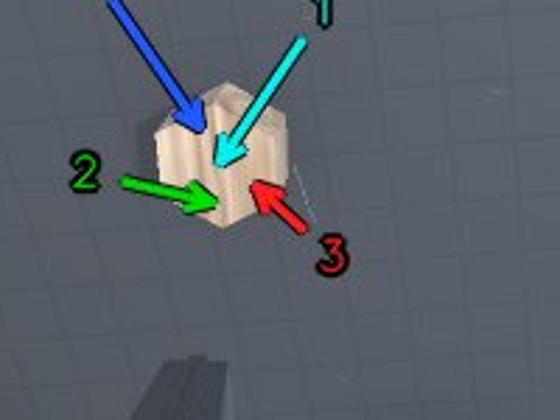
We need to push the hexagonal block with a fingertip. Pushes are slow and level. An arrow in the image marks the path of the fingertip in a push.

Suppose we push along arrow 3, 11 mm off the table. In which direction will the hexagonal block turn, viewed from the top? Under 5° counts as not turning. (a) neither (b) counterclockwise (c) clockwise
a
